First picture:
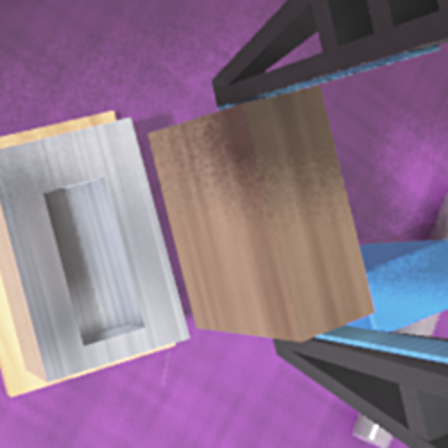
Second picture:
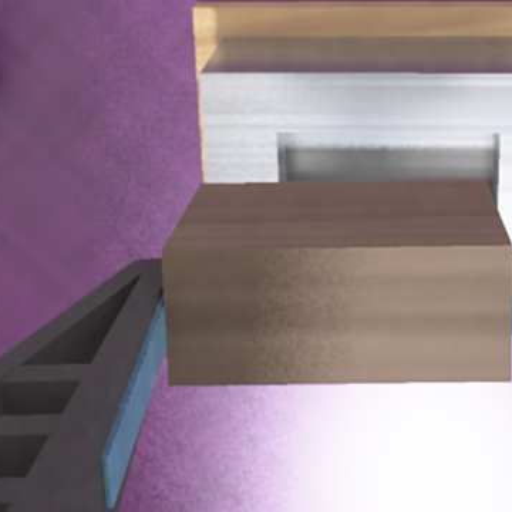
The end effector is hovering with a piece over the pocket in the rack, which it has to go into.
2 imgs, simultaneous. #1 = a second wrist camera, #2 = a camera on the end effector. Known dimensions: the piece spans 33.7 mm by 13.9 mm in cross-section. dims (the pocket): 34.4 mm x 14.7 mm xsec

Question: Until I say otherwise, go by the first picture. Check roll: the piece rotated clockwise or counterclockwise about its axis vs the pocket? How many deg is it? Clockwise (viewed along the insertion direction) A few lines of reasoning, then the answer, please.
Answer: Across its leading end, its midline runs from (181, 125) to (229, 316)
Matched to the pocket, that would run from (182, 125) to (228, 316)
So it's rolled about 0°
So: 0 degrees
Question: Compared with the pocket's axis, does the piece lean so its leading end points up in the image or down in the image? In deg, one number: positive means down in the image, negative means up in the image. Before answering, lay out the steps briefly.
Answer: Leading end at (205, 220)
20 mm back along its center line: (286, 213)
If it were straight, that would be at (268, 212)
The difference has a component of 2.9 px down in the image
At about 6.88 px/mm, that's 2.9 / 6.88 = 0.4 mm
Its back end leans asin(0.4 / 20) = 1° that way, so its leading end points up in the image
So: -1
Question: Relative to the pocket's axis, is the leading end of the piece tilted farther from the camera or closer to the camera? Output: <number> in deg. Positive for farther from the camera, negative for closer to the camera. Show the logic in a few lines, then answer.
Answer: If it were straight, the piece would be seen about 26° from end-on
It's seen about 35° from end-on
Its back end leans 35 - 26 = 9° farther from the camera, so its leading end points closer to the camera
So: -9
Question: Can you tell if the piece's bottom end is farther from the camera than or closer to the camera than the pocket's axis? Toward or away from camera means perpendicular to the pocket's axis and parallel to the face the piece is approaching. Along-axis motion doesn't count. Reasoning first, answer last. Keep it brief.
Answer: The first picture: leading end at (205, 220), pocket at (94, 260)
The second picture: leading end at (344, 237), pocket at (387, 176)
Let g be the gap along the axis, d the offset away from the first picture's camera, and s the offset downward in the first picture
s ≈ -5.5 mm
In the first picture it looks 19.2 mm out along the axis: 0.31 g + 0.95 d + 0.05 s = 19.2
In the second picture it looks 7.6 mm out along the axis: 0.39 g - 0.92 d + 0.09 s = 7.6
Solving: g = 39.1 mm, d = 7.8 mm
So: Farther
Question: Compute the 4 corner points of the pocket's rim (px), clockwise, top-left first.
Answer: (42, 192), (104, 176), (145, 327), (83, 346)
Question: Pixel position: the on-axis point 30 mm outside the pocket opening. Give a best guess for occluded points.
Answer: (146, 258)
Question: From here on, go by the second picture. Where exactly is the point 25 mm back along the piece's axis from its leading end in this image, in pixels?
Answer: (338, 316)
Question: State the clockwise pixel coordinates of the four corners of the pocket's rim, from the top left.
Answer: (276, 132), (500, 133), (497, 220), (279, 218)
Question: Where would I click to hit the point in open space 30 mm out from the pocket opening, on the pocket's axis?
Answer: (381, 266)
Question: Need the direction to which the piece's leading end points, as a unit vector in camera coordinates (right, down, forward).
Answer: [0.01, -0.17, 0.99]
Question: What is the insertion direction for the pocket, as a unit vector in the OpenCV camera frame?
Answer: [0.05, -0.31, 0.95]
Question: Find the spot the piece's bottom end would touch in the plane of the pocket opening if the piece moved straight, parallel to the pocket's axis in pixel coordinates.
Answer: (360, 125)
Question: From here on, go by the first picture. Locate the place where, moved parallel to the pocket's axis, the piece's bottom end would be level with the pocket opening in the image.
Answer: (125, 232)
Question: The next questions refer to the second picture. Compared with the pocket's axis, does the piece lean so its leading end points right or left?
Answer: Left
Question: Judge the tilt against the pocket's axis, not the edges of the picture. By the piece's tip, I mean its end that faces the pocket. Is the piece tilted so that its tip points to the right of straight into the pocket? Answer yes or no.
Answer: no
